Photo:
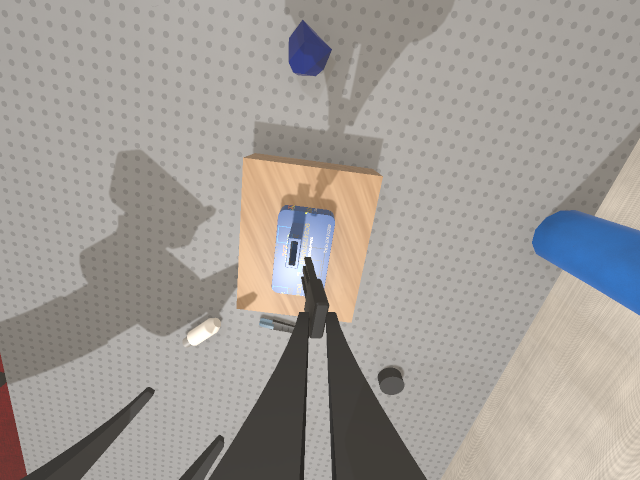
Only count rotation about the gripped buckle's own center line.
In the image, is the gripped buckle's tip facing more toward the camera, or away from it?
away
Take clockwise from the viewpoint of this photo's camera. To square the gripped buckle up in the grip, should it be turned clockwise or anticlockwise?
anticlockwise
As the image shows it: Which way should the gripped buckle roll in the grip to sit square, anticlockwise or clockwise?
anticlockwise
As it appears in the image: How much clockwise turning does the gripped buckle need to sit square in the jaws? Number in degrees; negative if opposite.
-9
